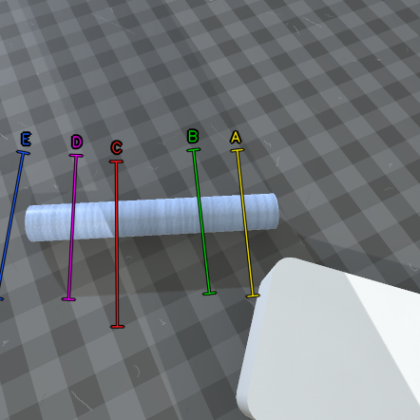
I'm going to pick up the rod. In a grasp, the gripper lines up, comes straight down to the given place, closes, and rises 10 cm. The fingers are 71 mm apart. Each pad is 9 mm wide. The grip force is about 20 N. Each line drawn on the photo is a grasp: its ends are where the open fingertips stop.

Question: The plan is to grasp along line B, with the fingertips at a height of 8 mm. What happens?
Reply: It's held firmly, and lifts cleanly.
